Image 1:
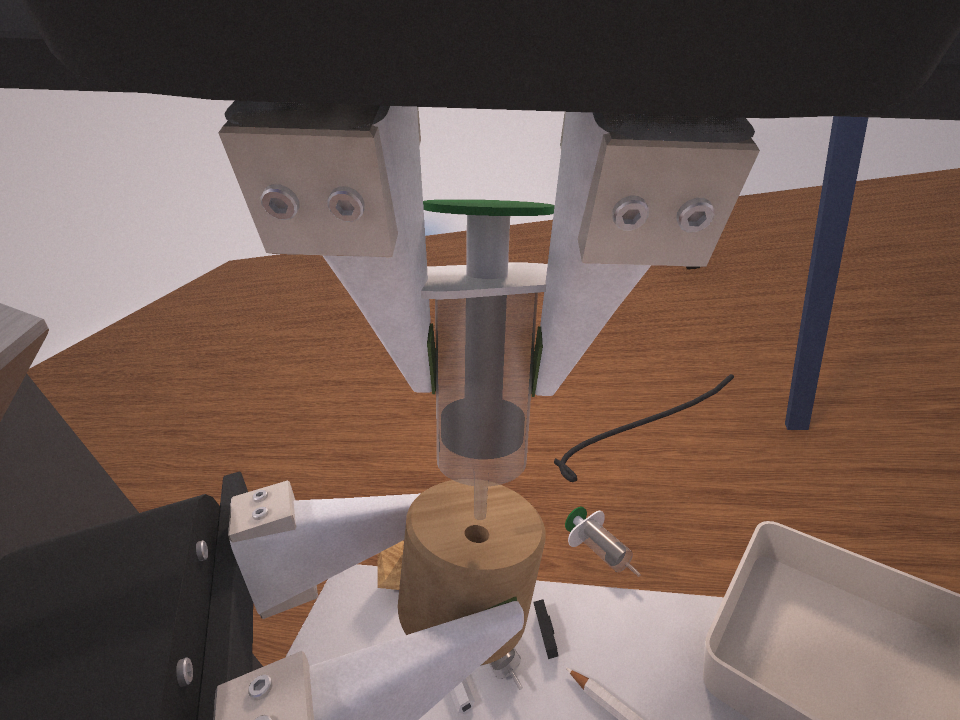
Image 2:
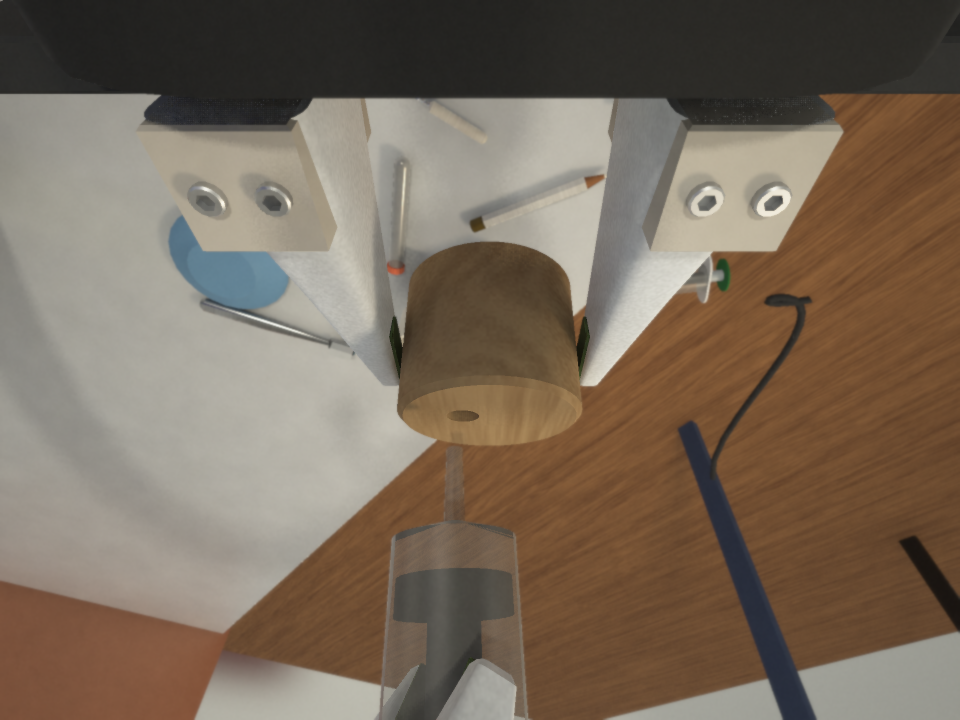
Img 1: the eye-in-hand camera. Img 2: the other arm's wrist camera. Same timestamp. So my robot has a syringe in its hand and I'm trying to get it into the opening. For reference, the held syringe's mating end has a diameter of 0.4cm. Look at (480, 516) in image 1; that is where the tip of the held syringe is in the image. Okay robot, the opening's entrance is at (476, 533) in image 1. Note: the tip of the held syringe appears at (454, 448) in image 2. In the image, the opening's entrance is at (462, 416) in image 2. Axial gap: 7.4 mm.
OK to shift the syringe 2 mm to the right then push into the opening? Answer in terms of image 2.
No. Tilt the syringe's rear end 6° further from the camera, pivoting on its tip. Then make that move, and guide it straight in.
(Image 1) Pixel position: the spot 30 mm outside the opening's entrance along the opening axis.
(492, 439)
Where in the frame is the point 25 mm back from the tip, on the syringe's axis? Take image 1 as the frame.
(482, 434)
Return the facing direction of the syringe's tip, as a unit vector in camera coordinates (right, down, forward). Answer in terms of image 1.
[-0.03, 0.93, 0.35]
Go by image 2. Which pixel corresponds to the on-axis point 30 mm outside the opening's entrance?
(458, 569)
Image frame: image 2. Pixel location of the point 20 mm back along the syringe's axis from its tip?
(454, 551)
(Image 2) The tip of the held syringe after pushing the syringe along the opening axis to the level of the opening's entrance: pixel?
(455, 414)
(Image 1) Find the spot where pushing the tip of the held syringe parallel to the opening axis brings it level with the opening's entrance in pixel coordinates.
(476, 538)
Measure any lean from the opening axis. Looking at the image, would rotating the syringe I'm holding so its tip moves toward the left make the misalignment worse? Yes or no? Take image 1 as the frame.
No
